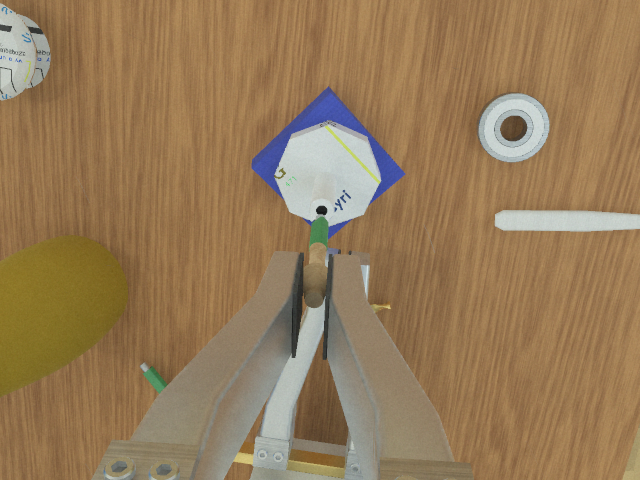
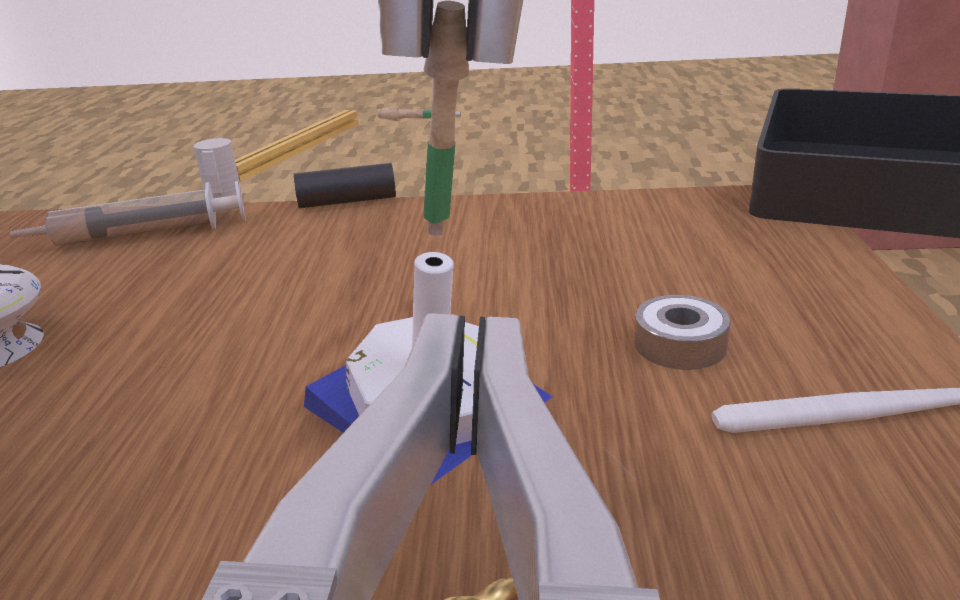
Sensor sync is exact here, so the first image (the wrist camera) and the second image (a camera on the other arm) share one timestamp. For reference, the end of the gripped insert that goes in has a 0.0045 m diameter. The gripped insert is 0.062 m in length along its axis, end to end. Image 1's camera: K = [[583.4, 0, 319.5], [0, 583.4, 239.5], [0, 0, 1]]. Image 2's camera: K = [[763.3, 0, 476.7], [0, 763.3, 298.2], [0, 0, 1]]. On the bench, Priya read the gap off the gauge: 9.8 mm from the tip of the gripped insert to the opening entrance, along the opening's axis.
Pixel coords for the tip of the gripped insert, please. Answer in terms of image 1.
[320, 218]
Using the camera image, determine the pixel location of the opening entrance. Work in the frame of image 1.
[321, 210]
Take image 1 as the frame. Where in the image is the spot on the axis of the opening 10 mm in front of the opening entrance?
[320, 219]
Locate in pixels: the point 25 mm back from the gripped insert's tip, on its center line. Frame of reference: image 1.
[318, 246]
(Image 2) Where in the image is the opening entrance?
[434, 261]
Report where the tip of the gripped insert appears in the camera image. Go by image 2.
[435, 231]
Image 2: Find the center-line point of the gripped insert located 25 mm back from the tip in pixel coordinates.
[440, 151]
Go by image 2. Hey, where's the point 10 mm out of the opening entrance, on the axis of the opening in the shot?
[435, 231]
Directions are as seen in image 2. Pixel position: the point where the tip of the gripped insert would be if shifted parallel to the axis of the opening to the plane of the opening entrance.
[434, 261]
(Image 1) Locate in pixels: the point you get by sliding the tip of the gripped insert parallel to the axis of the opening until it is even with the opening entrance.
[321, 210]
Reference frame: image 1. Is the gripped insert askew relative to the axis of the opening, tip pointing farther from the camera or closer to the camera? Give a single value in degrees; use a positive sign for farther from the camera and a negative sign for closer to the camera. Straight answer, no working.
-4
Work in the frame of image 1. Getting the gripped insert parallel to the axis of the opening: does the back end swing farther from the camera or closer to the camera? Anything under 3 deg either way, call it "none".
Closer
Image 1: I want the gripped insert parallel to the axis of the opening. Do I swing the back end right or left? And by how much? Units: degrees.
1 deg left
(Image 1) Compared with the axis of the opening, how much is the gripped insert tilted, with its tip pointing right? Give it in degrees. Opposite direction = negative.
-1
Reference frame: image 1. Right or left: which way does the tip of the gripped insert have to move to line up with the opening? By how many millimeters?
0.1 mm right
